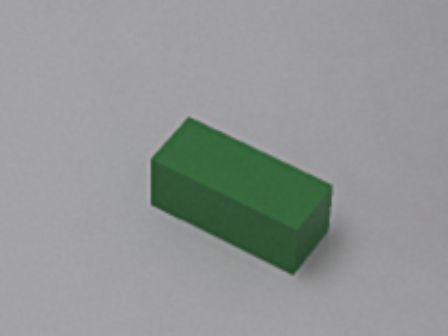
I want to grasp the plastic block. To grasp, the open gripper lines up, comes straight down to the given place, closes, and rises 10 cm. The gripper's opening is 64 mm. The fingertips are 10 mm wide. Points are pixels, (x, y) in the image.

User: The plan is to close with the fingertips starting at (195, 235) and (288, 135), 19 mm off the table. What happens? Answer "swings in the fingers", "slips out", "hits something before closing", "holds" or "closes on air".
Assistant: holds
